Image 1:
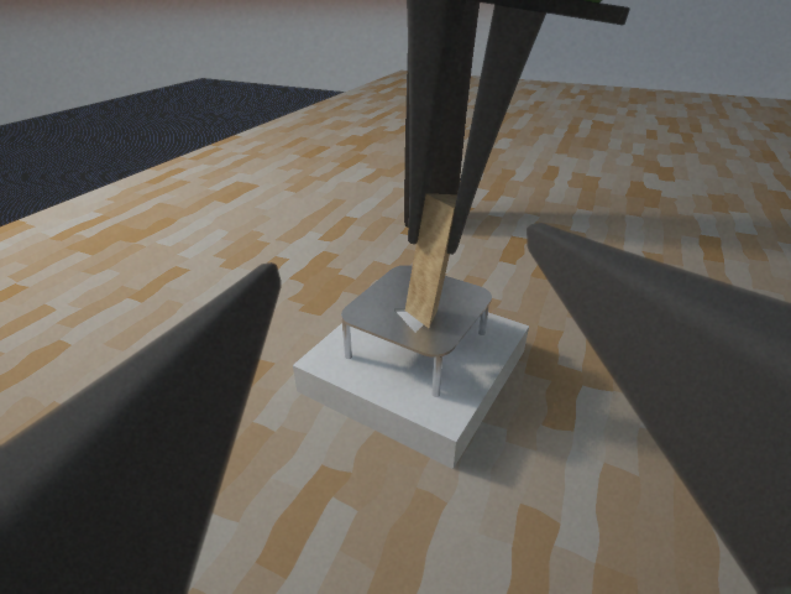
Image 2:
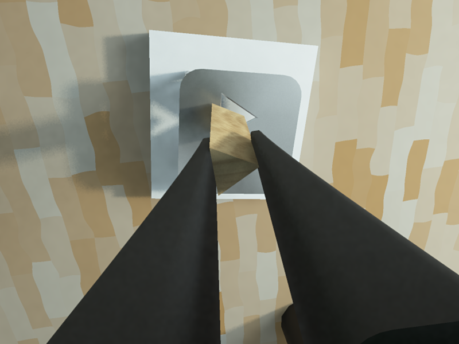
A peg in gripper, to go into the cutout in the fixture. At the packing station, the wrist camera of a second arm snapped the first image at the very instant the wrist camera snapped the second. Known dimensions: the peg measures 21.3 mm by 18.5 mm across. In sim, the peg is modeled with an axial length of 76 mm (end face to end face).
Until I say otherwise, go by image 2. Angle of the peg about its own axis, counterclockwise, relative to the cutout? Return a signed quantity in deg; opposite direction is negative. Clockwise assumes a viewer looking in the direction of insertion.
+13

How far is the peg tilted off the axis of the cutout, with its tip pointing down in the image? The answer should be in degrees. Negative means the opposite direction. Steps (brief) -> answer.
Tip at (224, 118)
50 mm back along its center line: (227, 147)
If it were straight, that would be at (238, 139)
The difference has a component of 7.5 px down in the image
At about 2.06 px/mm, that's 7.5 / 2.06 = 3.6 mm
Its back end leans asin(3.6 / 50) = 4° that way, so its tip points up in the image
Answer: -4

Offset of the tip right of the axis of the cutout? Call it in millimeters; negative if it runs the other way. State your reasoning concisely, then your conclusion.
Tip at (224, 118), cutout at (232, 116)
Gap along the axis ≈ 1.5 mm
Pushed straight in, it lands at (224, 118)
Its miss has a component of 8.3 px left
Scale that way ≈ 1.58 px/mm
Offset = 8.3 / 1.58 = 5.3 mm
Answer: -5.3
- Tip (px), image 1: (423, 316)
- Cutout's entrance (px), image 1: (415, 316)
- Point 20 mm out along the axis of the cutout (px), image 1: (416, 289)
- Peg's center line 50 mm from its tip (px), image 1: (438, 243)
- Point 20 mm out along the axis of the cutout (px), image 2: (238, 123)
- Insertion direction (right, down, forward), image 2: [-0.15, -0.35, 0.92]
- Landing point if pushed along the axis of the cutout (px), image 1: (423, 318)

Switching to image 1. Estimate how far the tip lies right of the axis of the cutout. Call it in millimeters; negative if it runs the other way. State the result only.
+5.2

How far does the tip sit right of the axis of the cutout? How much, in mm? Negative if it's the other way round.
+5.2

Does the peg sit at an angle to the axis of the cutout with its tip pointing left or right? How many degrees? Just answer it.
Left, 7°

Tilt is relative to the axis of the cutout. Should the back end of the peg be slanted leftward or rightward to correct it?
It should be slanted leftward.
